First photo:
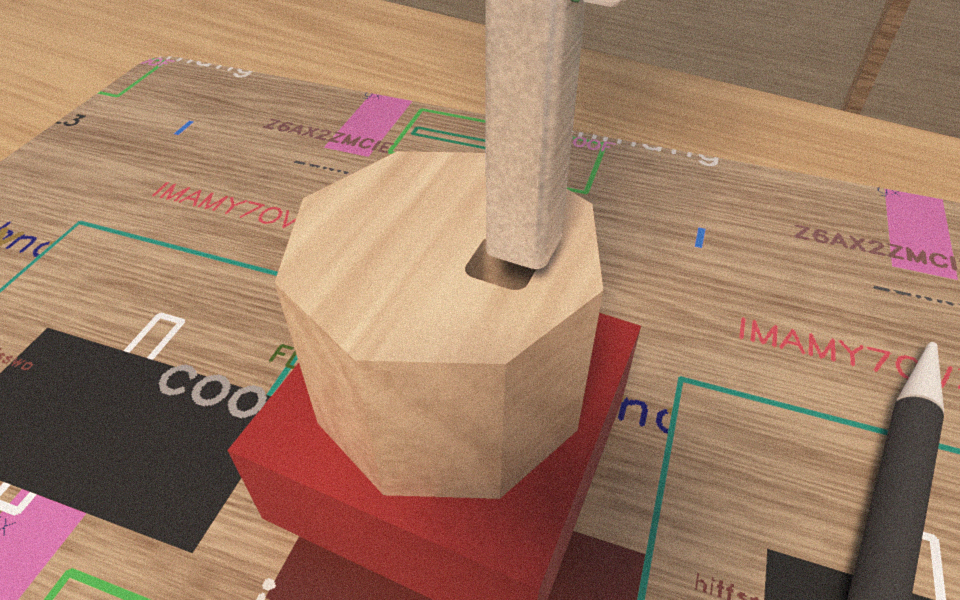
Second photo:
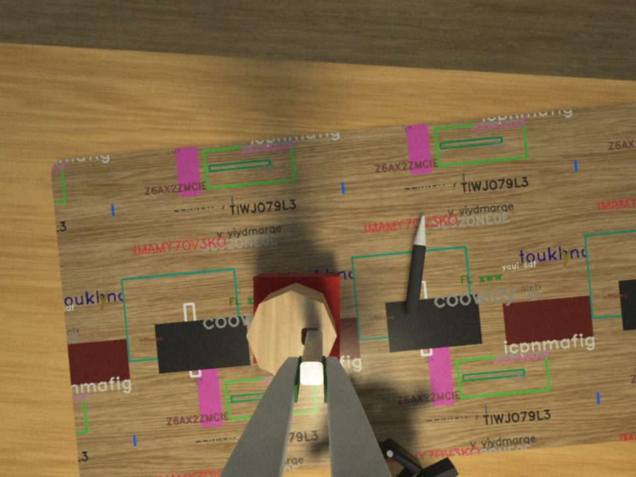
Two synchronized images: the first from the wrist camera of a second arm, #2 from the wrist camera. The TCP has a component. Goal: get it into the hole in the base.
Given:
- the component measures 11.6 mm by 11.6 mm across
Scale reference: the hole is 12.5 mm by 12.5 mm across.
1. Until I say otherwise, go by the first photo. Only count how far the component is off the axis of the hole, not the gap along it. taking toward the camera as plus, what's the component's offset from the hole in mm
+1 mm
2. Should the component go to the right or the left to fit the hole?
It should go to the left.
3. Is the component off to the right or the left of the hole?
It's off to the right.
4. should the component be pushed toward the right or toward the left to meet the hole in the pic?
toward the left
